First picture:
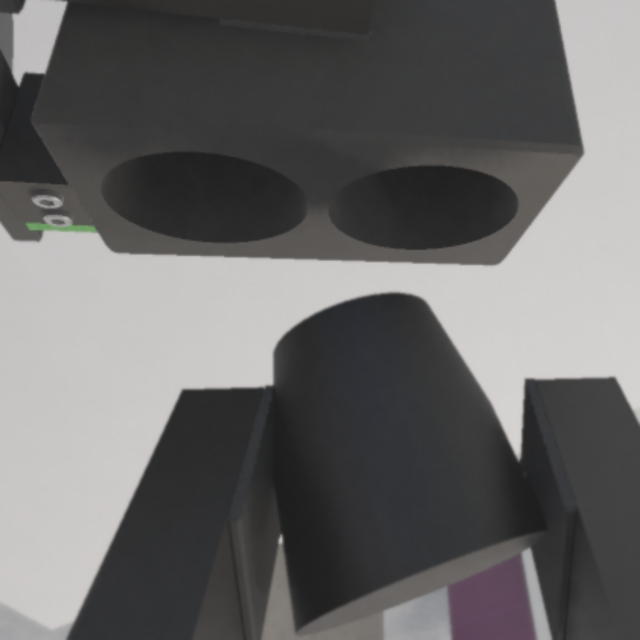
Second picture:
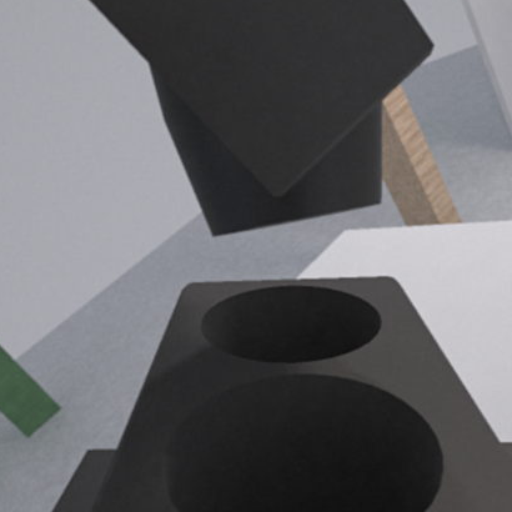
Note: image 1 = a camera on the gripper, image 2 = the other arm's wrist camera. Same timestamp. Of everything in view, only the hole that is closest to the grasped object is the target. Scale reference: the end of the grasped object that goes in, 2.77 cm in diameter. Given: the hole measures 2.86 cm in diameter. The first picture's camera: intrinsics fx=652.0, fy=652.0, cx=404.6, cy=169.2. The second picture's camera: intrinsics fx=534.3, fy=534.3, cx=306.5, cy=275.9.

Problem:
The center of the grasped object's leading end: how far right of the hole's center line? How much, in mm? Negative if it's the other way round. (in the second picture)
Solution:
1.1
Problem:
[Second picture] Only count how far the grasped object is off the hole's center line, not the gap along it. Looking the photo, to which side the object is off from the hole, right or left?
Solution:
Right
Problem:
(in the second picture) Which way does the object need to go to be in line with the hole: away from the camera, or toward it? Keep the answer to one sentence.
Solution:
It needs to go away from the camera.
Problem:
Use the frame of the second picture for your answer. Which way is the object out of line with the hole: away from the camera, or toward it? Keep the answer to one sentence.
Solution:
It is out of line toward the camera.
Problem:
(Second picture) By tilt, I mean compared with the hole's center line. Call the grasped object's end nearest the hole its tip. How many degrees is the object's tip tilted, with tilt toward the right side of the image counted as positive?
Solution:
10.1°
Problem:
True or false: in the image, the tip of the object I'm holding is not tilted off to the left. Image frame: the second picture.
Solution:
True
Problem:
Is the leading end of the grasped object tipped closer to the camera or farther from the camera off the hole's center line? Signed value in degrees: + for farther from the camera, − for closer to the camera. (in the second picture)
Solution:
-15.4
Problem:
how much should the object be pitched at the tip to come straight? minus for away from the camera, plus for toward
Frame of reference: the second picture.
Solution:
-15.4°
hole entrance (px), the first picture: (423, 212)
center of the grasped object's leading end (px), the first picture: (353, 335)
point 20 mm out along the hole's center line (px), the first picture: (429, 345)
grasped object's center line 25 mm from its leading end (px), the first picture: (413, 534)
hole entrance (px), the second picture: (291, 318)
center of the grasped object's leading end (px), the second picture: (297, 220)
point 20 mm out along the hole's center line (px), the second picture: (288, 194)
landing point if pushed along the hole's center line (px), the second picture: (299, 348)
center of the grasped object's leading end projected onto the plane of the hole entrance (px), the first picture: (355, 211)
